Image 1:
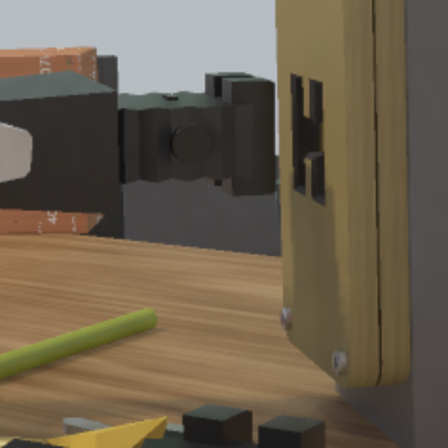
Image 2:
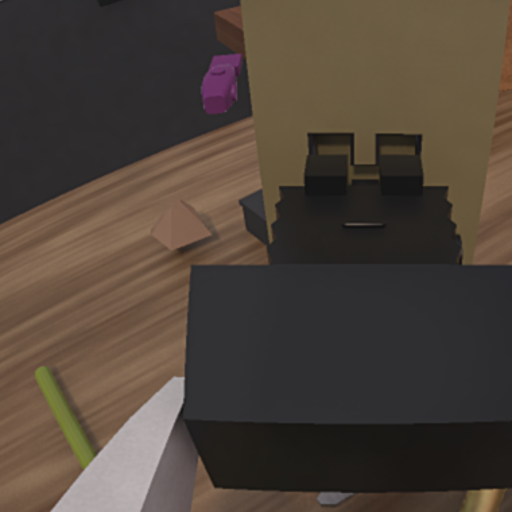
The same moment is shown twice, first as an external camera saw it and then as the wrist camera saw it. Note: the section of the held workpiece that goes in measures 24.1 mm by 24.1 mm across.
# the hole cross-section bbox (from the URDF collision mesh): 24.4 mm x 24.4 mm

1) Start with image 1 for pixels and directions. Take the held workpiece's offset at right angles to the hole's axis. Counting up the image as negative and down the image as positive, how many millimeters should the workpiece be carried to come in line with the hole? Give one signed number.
+2.0 mm
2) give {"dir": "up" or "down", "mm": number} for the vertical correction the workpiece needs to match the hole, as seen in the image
{"dir": "down", "mm": 2.0}
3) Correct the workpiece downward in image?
Yes
